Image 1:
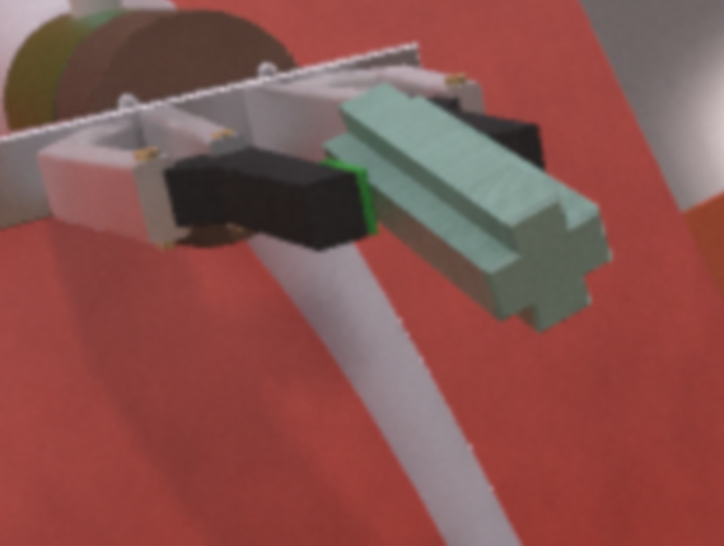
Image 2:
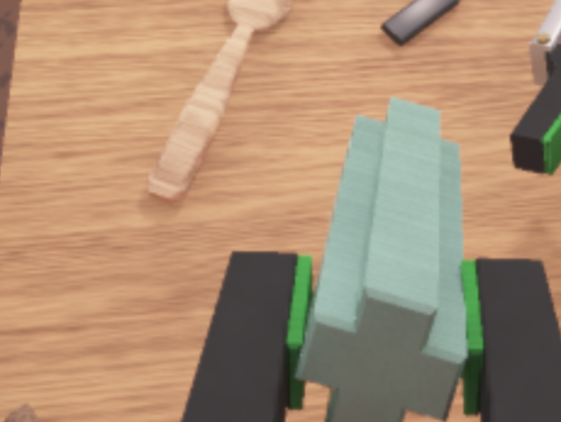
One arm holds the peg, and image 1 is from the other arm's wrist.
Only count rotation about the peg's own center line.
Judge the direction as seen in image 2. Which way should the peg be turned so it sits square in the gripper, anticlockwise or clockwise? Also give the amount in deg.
14.2° anticlockwise

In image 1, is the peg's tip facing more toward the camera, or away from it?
Toward

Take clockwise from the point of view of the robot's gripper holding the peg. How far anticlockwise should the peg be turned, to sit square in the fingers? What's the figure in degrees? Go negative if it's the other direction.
+14.2

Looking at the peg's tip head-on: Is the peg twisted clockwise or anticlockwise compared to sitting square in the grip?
Anticlockwise
